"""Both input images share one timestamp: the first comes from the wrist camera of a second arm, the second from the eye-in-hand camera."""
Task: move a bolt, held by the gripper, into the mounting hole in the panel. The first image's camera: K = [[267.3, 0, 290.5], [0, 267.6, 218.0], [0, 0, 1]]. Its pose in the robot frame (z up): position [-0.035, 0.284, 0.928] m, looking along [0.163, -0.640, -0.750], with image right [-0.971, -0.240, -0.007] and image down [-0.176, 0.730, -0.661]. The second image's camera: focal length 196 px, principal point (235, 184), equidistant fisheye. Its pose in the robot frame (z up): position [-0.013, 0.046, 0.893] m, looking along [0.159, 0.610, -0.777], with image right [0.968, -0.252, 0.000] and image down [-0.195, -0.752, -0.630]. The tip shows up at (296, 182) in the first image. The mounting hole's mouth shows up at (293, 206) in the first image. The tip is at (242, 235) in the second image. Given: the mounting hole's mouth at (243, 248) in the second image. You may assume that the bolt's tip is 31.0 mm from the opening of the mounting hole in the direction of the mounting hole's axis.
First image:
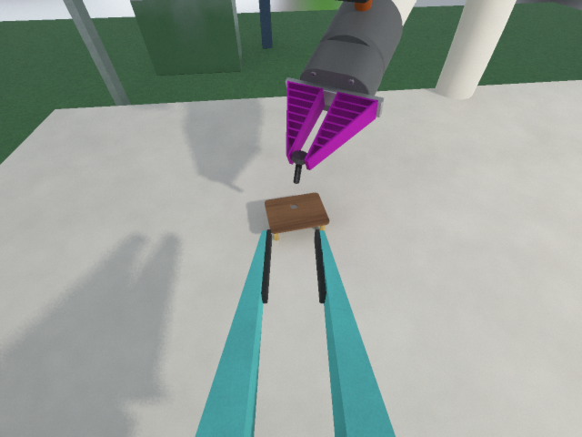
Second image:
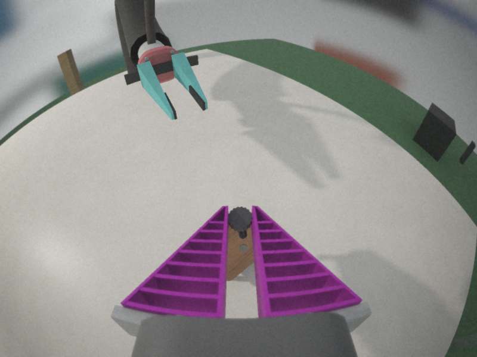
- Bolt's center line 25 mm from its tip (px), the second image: (240, 220)
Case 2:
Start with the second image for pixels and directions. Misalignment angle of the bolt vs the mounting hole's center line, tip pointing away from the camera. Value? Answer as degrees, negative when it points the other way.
4
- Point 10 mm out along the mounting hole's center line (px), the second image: (244, 243)
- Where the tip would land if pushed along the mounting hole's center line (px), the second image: (241, 249)
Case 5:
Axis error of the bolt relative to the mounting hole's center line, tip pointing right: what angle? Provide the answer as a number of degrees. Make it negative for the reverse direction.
5
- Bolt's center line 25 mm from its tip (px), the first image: (299, 159)
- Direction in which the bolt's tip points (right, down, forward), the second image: [0.09, 0.57, 0.81]
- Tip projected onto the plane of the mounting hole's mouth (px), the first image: (296, 205)
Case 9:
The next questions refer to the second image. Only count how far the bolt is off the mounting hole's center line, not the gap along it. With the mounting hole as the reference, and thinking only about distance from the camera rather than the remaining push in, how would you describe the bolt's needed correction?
Further from the camera
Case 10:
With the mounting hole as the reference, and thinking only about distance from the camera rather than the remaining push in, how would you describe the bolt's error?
Closer to the camera than the target
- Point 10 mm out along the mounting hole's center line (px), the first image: (293, 198)
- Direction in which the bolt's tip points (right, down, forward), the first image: [-0.11, 0.67, 0.74]
